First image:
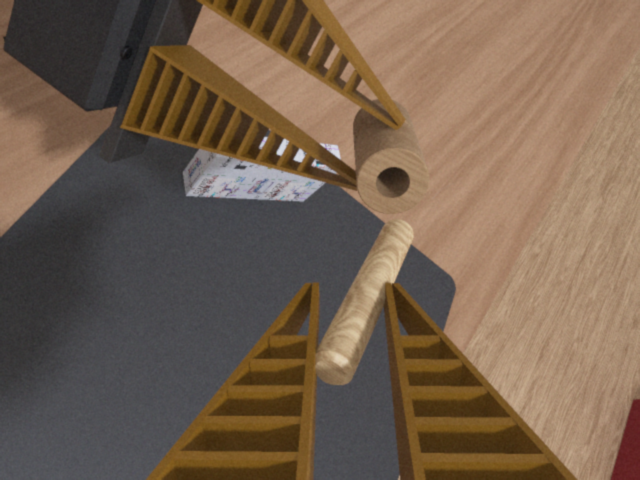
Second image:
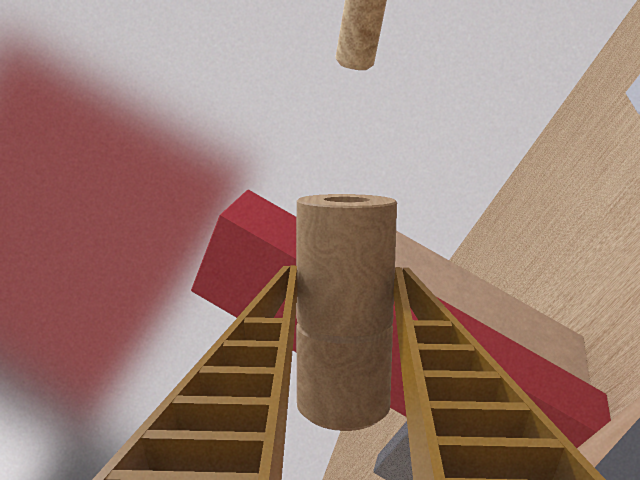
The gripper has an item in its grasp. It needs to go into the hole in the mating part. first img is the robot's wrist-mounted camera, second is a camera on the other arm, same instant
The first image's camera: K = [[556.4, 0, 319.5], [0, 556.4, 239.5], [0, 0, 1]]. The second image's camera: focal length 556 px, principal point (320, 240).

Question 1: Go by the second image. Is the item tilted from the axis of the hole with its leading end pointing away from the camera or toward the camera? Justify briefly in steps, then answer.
If it were straight, the item would be seen about 96° from end-on
It's seen about 80° from end-on
Its back end leans 96 - 80 = 16° toward the camera, so its leading end points away from the camera
Final answer: Away
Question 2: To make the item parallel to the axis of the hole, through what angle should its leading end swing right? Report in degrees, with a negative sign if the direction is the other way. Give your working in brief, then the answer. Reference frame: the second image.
Leading end at (353, 67)
10 mm back along its center line: (362, 19)
If it were straight, that would be at (354, 19)
The difference has a component of 7.6 px right
At about 4.6 px/mm, that's 7.6 / 4.6 = 1.7 mm
Its back end leans asin(1.7 / 10) = 10° that way, so its leading end points left
Final answer: +10
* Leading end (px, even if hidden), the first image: (398, 231)
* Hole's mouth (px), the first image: (392, 182)
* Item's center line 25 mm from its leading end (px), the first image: (374, 280)
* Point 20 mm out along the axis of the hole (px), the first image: (398, 212)
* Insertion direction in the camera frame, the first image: [0.03, -0.52, 0.85]
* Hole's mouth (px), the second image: (346, 199)
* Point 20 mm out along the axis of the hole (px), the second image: (348, 111)
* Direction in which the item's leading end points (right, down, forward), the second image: [-0.16, 0.87, 0.46]
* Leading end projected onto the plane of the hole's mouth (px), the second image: (351, 199)
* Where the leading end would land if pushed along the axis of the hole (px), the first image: (390, 184)
